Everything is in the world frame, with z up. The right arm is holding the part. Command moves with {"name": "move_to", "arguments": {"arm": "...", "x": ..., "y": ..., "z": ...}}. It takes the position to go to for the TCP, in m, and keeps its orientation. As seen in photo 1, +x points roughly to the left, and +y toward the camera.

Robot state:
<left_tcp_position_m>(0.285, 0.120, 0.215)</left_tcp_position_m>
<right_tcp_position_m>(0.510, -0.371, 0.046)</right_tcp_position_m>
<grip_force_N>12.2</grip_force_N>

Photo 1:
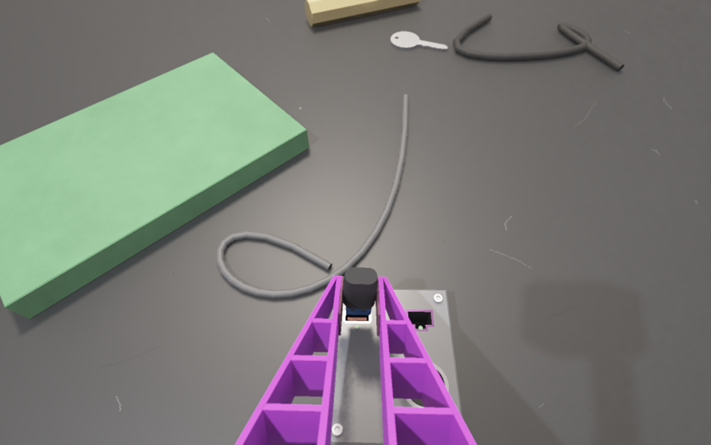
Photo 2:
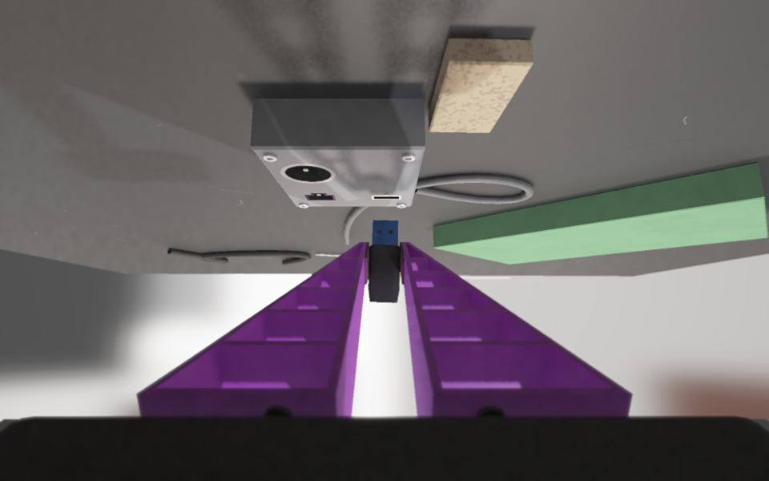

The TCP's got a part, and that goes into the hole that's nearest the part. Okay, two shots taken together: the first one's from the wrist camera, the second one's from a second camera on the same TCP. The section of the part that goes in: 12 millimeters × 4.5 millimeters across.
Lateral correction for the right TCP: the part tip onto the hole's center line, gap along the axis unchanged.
{"name": "move_to", "arguments": {"arm": "right", "x": 0.510, "y": -0.372, "z": 0.046}}

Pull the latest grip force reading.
12.2 N
